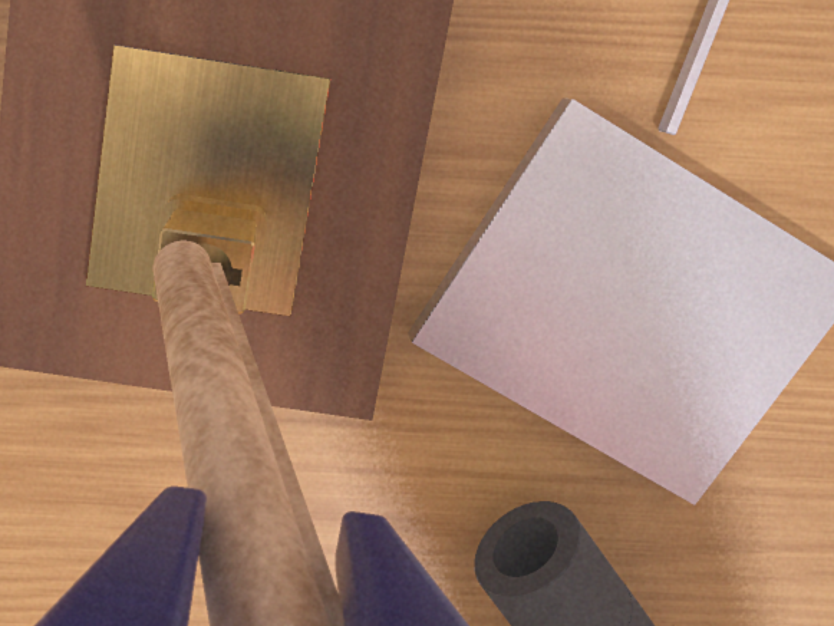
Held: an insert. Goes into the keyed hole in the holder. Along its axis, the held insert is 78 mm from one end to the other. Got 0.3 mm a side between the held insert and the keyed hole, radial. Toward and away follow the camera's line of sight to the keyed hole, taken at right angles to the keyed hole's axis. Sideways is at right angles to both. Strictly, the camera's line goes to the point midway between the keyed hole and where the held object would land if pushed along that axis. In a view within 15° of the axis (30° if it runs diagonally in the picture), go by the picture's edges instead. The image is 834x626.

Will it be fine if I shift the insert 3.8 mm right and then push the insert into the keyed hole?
No. Tilt the insert's tail end 15° left and 5° toward the camera, pivoting on its tip. Then make that move, and push it straight in.
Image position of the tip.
(182, 267)
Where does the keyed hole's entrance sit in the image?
(202, 272)
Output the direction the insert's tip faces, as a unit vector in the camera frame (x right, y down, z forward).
[-0.21, -0.34, 0.92]
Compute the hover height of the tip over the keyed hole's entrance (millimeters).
2.2 mm
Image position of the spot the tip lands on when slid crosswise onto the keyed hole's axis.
(201, 275)
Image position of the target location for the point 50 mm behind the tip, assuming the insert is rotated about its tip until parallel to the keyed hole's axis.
(129, 392)
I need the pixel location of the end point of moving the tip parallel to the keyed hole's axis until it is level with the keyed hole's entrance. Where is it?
(183, 263)
